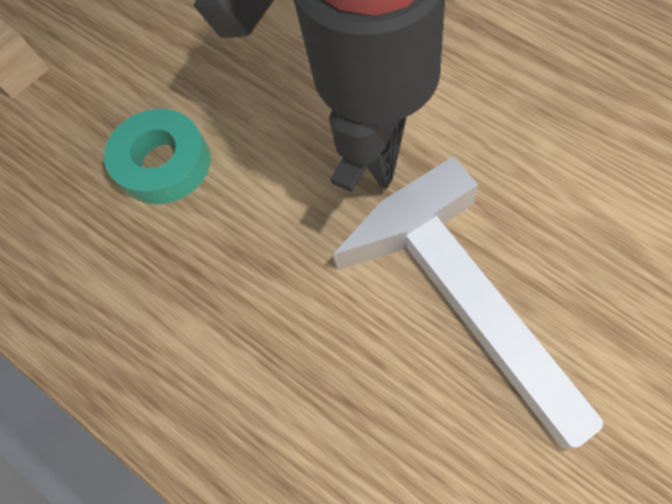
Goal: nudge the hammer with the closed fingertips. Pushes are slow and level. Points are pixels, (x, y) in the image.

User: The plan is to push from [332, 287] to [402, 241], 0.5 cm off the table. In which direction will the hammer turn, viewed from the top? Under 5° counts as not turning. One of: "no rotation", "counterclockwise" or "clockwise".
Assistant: clockwise
